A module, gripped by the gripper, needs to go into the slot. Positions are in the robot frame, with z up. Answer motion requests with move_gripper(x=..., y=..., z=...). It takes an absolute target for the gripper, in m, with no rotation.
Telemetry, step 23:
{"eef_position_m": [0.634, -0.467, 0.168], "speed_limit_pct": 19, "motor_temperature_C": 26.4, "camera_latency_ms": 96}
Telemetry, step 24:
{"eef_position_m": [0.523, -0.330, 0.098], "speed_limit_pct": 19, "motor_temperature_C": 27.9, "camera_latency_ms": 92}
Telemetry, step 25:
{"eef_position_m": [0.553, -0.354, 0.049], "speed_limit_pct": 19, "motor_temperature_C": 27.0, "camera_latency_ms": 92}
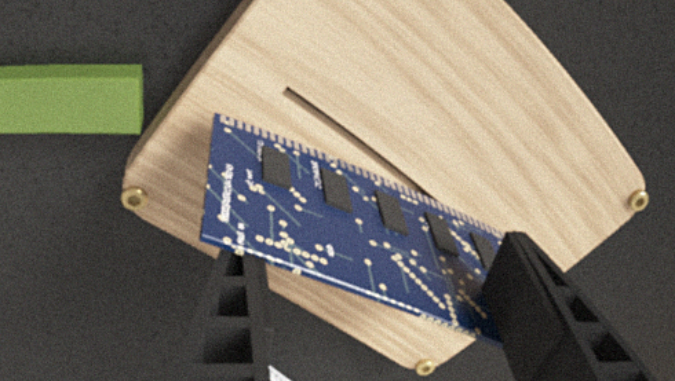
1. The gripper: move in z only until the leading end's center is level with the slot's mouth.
move_gripper(x=0.553, y=-0.354, z=0.043)
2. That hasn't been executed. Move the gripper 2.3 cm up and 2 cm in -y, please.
move_gripper(x=0.553, y=-0.374, z=0.072)
